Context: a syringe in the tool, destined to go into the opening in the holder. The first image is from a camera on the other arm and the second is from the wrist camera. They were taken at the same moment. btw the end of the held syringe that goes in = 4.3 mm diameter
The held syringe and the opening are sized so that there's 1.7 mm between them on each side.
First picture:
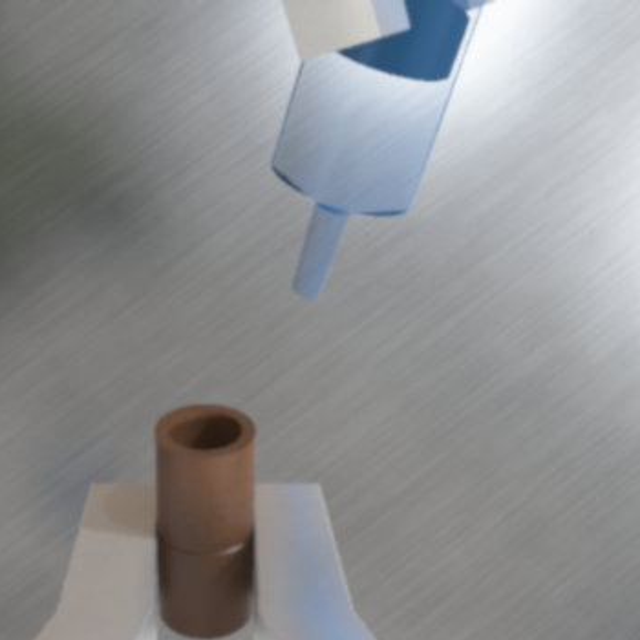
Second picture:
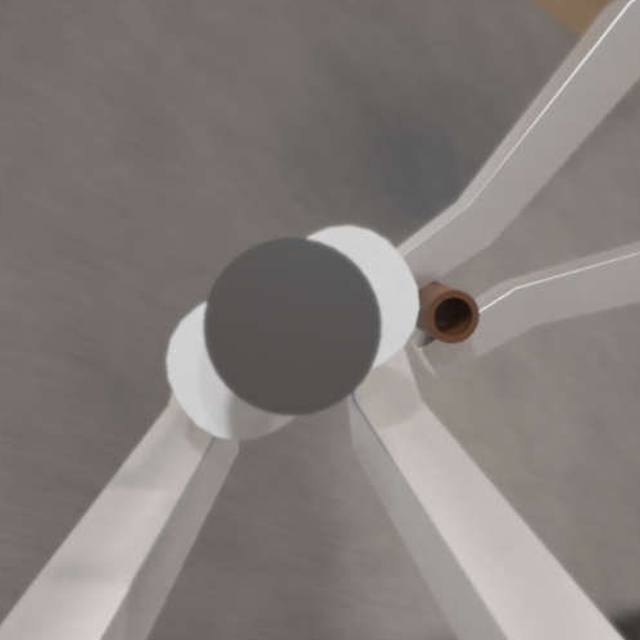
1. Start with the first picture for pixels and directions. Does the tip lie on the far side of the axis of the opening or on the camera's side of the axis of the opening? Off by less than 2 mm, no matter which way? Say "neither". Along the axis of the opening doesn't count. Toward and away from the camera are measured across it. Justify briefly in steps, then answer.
The first picture: tip at [305, 290], opening at [205, 430]
The second picture: tip at [293, 351], opening at [453, 317]
Let g be the gap along the axis, d the offset away from the first picture's camera, and s the offset to the right in the first picture
s ≈ 10.6 mm
In the first picture it looks 16.3 mm out along the axis: 0.85 g + 0.53 d - 0.02 s = 16.3
In the second picture it looks 18.5 mm across the axis (down is positive): 0.82 d - 0.57 s = 18.5
Solving: g = 0.8 mm, d = 29.9 mm
Answer: far side
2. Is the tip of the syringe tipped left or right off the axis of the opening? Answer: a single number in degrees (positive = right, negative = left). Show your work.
Tip at [305, 290]
20 mm back along its center line: [358, 130]
If it were straight, that would be at [311, 126]
The difference has a component of 47.2 px right
At about 9.11 px/mm, that's 47.2 / 9.11 = 5.2 mm
Its tail end leans asin(5.2 / 20) = 15° that way, so its tip points left
Answer: -15
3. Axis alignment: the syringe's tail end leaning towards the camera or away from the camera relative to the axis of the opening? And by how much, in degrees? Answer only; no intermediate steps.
away, 2°
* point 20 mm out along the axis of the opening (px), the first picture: [205, 251]
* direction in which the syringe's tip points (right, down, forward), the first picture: [-0.26, 0.79, 0.56]
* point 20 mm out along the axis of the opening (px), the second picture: [488, 333]
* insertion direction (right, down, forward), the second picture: [-0.14, -0.18, 0.97]
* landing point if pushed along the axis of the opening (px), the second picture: [292, 350]
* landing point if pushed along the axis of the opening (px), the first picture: [304, 296]
